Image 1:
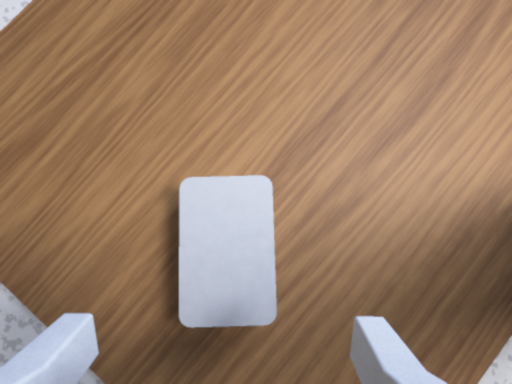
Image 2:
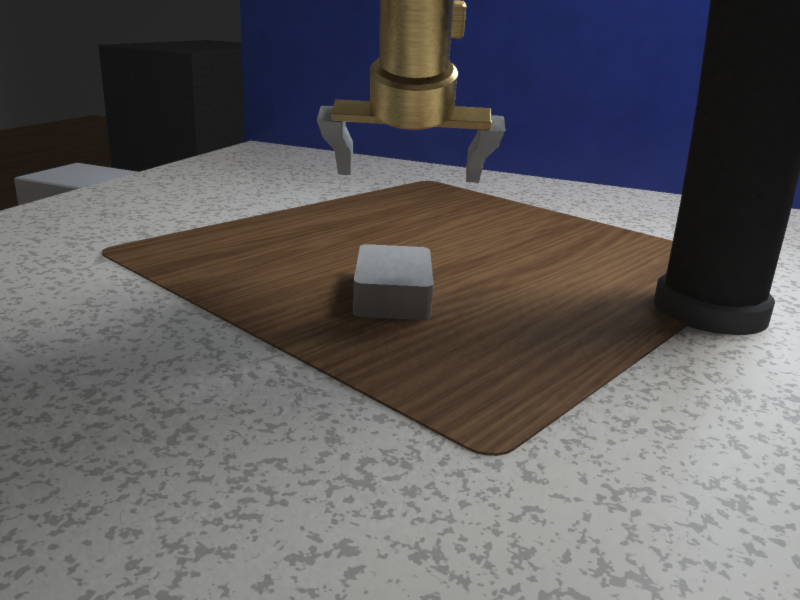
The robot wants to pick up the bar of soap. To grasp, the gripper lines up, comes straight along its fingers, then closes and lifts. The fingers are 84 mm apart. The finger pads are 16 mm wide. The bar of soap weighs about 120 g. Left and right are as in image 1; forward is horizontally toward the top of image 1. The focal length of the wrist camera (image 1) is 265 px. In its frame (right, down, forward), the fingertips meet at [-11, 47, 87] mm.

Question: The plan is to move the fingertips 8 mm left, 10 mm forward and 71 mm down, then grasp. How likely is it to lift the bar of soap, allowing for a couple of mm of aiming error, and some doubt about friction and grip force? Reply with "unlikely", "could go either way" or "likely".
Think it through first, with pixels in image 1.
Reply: Open fingertips: [155, 266] and [295, 268]
Their height above the table: 36 mm
Way in: clear.
Between the pads: nothing. They close 6 mm short of it.
Answer: unlikely

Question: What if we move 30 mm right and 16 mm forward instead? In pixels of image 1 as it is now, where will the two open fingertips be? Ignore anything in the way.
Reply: [189, 285] and [441, 287]

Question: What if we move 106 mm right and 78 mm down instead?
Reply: [341, 281] and [476, 283]

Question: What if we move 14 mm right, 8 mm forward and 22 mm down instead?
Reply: [163, 291] and [366, 294]

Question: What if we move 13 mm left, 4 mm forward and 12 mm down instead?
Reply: [80, 309] and [304, 312]
